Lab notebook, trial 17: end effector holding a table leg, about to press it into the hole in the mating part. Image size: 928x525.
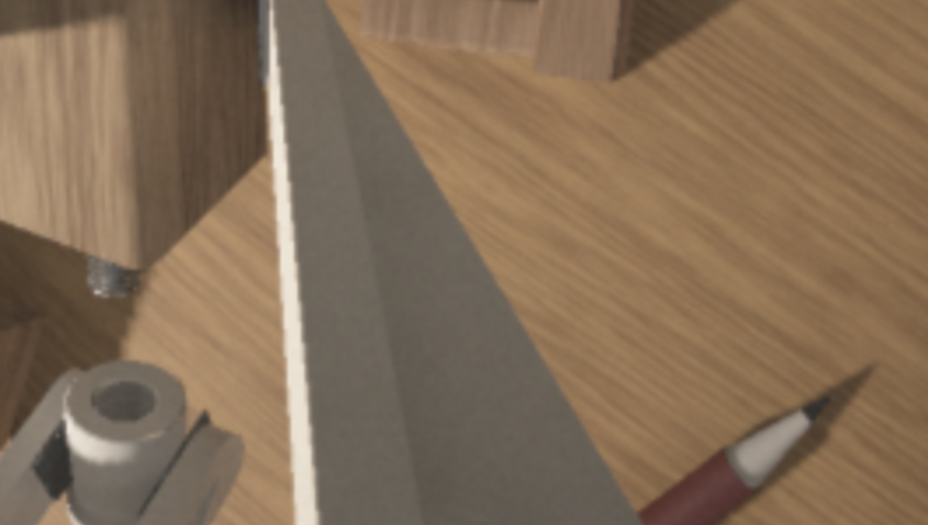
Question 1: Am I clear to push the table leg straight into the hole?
Yes. It's lined up and straight, so guide it straight in.

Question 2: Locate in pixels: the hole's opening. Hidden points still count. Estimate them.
(125, 398)

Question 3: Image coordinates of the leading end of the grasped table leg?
(116, 280)

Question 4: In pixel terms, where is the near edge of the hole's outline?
(126, 419)

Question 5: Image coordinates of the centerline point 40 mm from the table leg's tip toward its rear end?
(100, 30)

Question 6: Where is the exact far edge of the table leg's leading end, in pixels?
(115, 264)

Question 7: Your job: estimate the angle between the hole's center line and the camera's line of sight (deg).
46°

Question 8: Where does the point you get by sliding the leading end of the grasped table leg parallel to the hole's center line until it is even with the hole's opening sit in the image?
(125, 398)

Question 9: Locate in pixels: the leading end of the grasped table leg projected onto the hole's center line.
(116, 280)

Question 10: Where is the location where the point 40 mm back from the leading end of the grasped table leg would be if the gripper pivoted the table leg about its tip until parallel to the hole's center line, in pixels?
(100, 30)

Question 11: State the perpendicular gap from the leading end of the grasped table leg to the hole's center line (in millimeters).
0.0 mm
